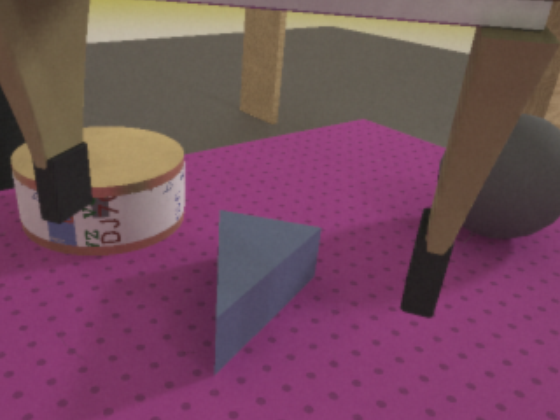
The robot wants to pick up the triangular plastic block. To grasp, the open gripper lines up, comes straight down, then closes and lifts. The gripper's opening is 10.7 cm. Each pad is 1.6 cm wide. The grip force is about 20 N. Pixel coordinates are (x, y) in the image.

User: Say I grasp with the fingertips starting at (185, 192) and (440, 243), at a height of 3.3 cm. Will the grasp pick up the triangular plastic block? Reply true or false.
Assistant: false
